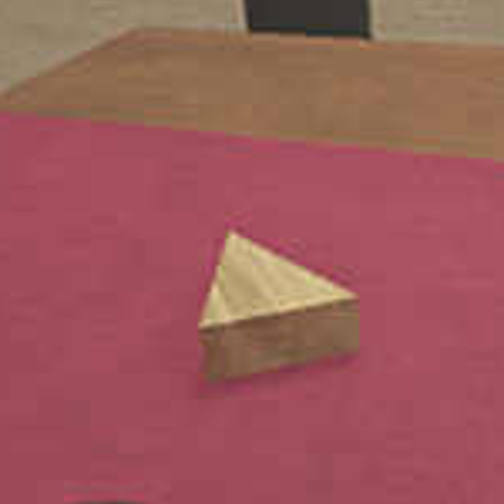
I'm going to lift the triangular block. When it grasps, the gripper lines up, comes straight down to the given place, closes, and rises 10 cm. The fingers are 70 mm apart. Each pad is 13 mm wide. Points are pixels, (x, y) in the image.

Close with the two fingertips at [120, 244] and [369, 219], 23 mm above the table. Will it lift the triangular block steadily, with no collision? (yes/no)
no
